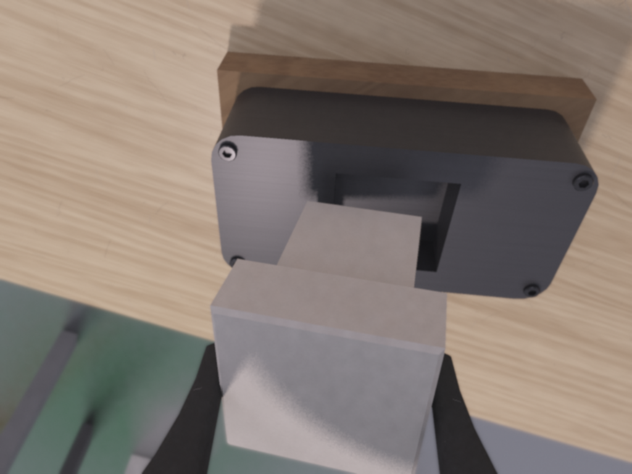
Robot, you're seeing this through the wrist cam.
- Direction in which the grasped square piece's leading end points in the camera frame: [0.22, -0.55, 0.80]

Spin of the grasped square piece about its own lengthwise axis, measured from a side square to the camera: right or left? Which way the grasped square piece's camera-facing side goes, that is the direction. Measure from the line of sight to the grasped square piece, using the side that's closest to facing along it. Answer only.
Left
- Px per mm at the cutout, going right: 3.2

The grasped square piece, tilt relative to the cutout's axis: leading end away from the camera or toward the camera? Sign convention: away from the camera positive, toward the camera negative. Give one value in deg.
7

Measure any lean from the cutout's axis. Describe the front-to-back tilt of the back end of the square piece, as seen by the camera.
Leaning toward the camera
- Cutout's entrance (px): (389, 226)
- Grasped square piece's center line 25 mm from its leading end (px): (345, 308)

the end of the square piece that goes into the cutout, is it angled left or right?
right

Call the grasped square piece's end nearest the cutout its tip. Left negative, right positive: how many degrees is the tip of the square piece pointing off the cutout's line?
7°
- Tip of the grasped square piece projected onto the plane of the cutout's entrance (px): (360, 228)
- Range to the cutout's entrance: 16.5 cm
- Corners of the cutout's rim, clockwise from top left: (335, 173), (461, 183), (436, 272), (328, 262)
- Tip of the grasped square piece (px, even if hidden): (359, 253)

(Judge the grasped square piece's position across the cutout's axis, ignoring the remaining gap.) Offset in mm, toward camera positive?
-1 mm

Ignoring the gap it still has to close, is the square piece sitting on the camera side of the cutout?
No
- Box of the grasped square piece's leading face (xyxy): [308, 202, 418, 301]

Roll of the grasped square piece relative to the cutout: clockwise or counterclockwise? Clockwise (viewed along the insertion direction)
Counterclockwise

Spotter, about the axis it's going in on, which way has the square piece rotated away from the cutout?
Counterclockwise
